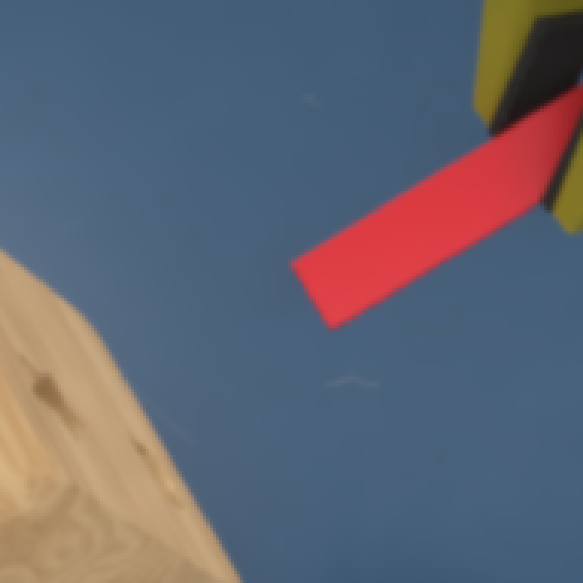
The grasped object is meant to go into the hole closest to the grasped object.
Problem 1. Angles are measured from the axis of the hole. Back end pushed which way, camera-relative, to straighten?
Toward the camera.

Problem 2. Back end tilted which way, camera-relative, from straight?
Away from the camera.

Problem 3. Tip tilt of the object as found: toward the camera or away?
As found, the tip is tilted 8° toward the camera.

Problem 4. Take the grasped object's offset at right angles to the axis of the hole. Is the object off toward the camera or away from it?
toward

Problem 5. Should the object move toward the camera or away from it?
away

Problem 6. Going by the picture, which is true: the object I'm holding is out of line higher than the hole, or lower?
higher

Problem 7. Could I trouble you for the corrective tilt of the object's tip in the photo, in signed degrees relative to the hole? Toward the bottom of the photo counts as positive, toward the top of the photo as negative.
+5°

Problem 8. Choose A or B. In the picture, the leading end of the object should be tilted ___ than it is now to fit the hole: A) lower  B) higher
A
